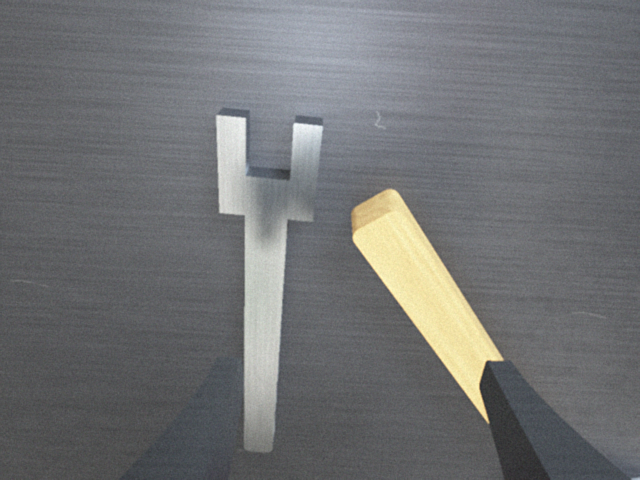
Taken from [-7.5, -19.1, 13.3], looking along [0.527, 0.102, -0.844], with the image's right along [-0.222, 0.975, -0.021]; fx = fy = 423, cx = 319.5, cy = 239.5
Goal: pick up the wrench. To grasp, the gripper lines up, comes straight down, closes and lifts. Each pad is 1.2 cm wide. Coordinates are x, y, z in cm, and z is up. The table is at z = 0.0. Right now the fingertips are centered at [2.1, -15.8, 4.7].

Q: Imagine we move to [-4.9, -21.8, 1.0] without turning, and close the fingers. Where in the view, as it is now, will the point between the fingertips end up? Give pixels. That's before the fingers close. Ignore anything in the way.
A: [210, 55]

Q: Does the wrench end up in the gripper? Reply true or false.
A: false

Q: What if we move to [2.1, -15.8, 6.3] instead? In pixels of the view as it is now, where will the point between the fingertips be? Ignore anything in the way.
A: [365, 420]

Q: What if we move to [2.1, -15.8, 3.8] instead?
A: [360, 347]
